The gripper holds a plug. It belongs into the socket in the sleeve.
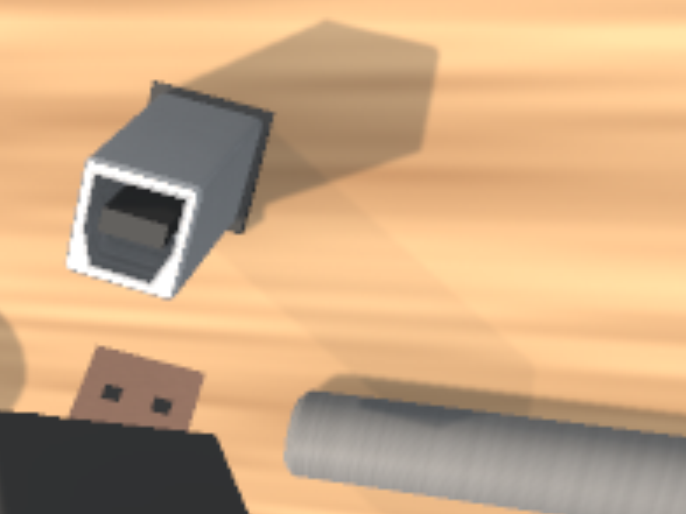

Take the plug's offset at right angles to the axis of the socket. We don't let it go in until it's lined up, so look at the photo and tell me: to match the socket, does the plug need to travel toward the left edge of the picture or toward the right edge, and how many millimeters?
Toward the left edge, 10 mm

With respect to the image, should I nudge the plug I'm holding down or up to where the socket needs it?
up

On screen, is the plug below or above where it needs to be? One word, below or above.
below

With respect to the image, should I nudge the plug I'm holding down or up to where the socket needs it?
up
